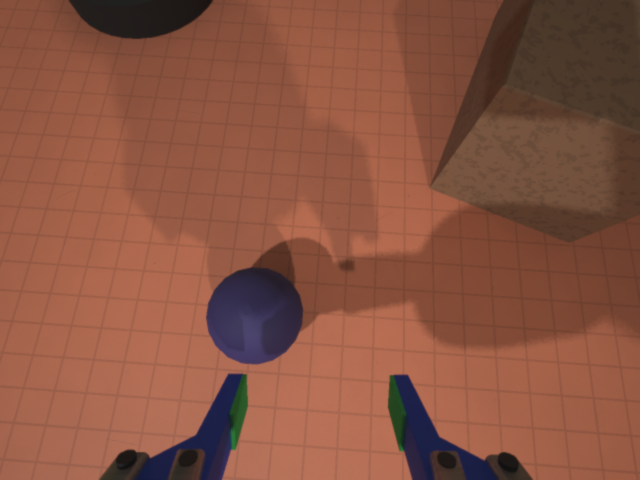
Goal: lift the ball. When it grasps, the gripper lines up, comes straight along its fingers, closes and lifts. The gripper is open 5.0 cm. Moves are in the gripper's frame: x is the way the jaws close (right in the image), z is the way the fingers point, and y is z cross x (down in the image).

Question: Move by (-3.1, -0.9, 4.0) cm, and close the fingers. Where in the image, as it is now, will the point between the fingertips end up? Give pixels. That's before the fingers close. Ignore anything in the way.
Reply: (252, 316)

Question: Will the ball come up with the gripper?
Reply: Yes.

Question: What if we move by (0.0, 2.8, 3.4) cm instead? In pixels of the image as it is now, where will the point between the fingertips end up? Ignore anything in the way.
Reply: (318, 395)

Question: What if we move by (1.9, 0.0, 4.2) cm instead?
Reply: (358, 332)

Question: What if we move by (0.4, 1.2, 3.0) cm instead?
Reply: (327, 369)

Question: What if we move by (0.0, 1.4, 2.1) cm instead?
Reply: (318, 386)
